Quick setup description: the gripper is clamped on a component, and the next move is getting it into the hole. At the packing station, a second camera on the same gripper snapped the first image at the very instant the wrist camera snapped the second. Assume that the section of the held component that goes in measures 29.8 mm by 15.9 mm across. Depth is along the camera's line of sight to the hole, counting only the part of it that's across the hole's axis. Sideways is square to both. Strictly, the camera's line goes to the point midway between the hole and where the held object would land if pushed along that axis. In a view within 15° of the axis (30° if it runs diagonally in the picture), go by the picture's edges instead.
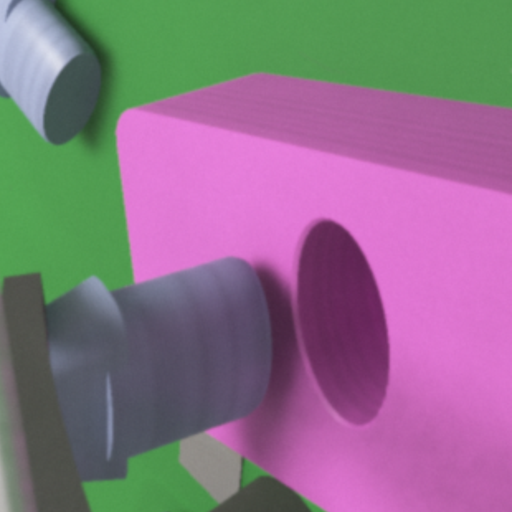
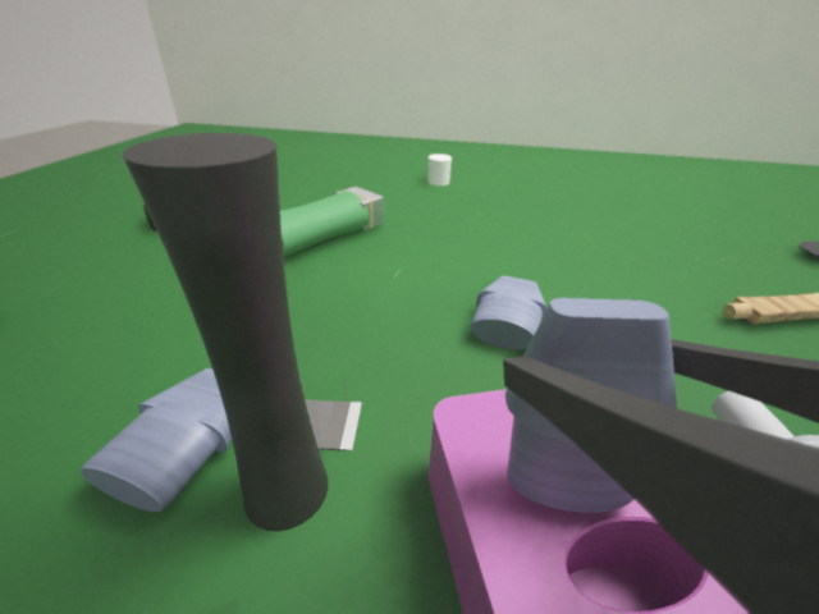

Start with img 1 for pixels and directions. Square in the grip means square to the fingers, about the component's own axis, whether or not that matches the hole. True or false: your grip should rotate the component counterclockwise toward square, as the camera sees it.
True
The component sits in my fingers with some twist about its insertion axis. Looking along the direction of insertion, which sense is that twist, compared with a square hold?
Clockwise
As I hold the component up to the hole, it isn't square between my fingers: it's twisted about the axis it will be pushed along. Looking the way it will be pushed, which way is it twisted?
Clockwise
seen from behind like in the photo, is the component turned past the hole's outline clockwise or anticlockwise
clockwise
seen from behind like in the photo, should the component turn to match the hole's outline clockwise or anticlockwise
anticlockwise
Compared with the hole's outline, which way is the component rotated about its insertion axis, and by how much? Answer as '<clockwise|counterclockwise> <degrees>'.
clockwise 17
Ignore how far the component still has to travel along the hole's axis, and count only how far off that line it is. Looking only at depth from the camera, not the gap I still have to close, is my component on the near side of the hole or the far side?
It's on the far side.
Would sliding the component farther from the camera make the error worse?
Yes
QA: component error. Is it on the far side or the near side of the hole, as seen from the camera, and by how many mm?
Far side, 17.3 mm
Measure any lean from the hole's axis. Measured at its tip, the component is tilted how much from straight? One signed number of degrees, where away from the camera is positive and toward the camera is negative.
-8°
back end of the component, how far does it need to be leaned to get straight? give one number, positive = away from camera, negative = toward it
-8°
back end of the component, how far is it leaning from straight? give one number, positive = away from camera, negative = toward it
+8°
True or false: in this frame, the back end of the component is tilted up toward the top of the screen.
True
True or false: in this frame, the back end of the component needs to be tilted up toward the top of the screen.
False
